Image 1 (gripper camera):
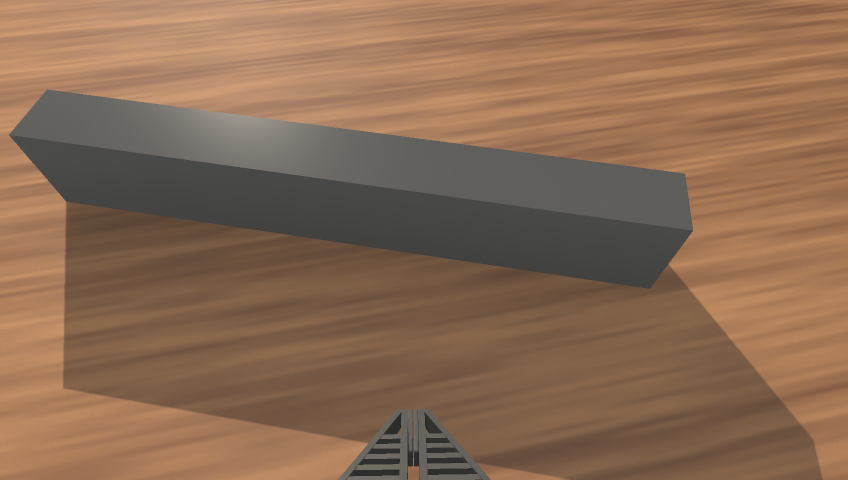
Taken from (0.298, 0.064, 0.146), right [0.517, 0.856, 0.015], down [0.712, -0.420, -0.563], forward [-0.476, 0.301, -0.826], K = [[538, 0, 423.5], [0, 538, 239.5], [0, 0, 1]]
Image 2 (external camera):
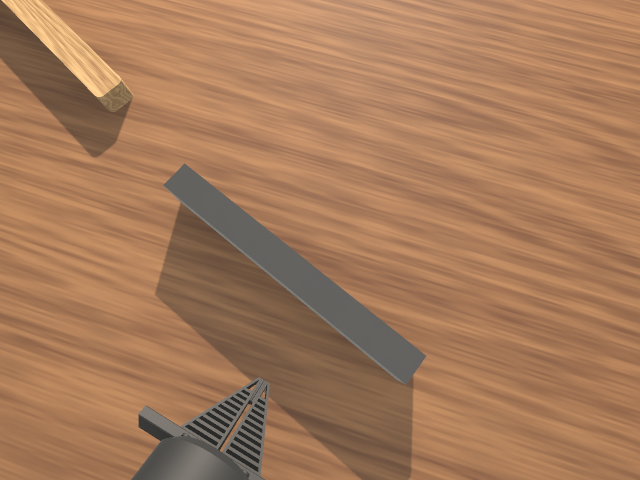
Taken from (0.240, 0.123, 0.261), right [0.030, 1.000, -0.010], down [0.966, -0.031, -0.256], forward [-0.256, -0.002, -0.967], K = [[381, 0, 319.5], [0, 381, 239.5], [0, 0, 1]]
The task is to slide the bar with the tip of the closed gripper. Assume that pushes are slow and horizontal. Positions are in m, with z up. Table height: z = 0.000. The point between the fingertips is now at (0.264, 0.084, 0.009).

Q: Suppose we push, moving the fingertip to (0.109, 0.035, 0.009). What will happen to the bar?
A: It slides, and turns clockwise by about 10° (seen from above).

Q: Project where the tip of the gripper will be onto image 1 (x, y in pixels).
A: (76, 114)
